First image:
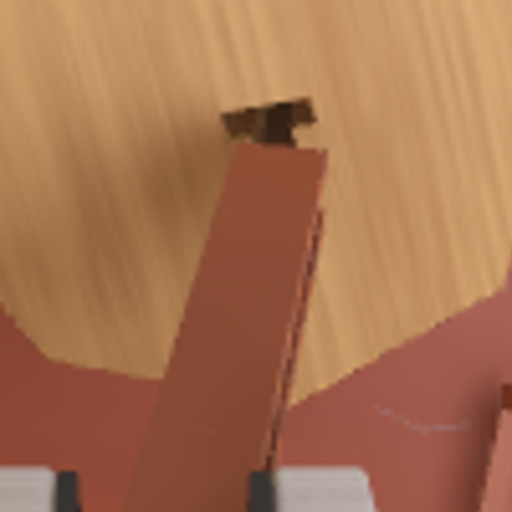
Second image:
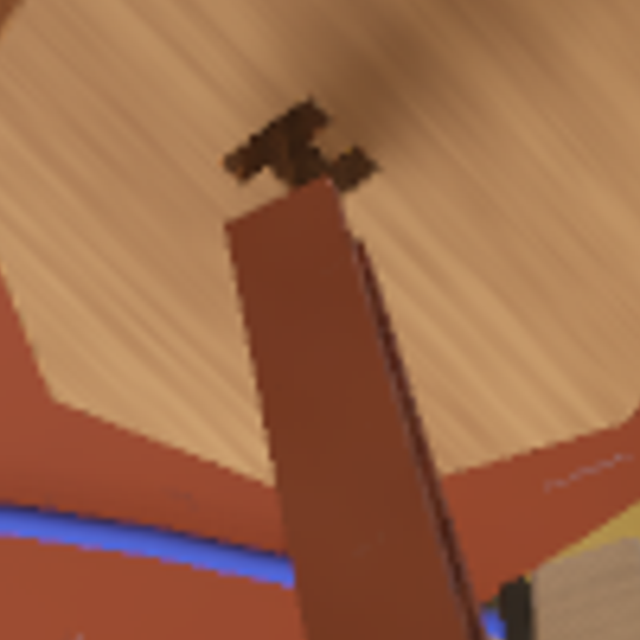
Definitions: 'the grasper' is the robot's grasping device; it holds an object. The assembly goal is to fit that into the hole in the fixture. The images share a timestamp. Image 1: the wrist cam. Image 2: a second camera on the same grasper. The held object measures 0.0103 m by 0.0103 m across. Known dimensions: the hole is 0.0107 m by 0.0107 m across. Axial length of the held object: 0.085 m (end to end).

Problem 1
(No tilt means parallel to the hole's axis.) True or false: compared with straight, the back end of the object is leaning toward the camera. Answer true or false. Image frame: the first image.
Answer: false
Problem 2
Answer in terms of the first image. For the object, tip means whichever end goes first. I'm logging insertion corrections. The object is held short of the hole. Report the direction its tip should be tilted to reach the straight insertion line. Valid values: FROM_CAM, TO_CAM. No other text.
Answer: FROM_CAM
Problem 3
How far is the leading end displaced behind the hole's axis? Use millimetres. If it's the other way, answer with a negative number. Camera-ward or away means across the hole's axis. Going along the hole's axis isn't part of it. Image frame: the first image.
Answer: -0.9
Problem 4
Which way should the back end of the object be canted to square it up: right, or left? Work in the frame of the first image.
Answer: It should be canted right.
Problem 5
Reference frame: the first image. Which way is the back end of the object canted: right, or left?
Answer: It's canted left.
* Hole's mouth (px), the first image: (275, 146)
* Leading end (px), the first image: (280, 186)
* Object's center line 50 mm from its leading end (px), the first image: (208, 469)
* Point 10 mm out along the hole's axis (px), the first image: (270, 187)
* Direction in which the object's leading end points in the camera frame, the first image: [0.19, -0.35, 0.92]
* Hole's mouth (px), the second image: (299, 167)
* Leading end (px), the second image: (299, 242)
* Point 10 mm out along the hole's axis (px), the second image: (307, 223)
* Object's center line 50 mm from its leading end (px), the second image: (387, 591)
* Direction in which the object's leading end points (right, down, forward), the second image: [-0.19, -0.34, 0.92]
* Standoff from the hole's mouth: 11.3 mm
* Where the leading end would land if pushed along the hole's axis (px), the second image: (291, 179)
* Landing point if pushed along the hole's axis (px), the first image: (285, 140)
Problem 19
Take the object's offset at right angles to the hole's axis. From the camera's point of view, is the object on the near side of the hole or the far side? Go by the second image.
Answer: The far side.
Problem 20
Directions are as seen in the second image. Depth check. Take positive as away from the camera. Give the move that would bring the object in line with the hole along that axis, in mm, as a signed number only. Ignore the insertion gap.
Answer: -1.2
